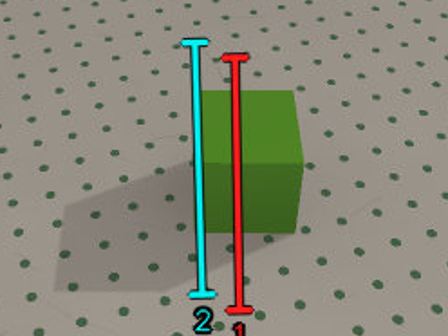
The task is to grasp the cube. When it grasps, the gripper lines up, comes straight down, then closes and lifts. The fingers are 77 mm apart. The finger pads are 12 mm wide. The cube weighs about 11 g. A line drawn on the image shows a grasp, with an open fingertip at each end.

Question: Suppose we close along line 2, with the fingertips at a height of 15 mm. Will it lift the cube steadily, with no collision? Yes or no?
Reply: Yes
